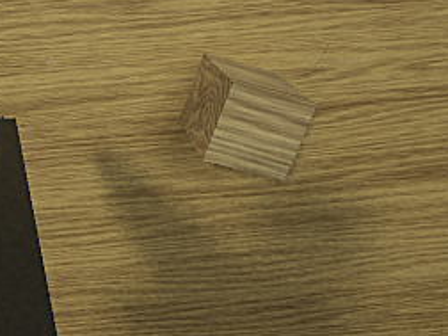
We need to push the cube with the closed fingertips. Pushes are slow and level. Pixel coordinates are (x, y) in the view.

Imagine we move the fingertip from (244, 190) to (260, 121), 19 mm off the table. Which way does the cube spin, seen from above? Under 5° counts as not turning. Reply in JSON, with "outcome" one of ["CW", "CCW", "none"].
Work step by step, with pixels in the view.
In the view, it goes mostly up.
The center of mass is at (241, 112).
The push's line passes right of the center of mass.
Pushing up, right of the center of mass, turns it counterclockwise.
Answer: {"outcome": "CCW"}
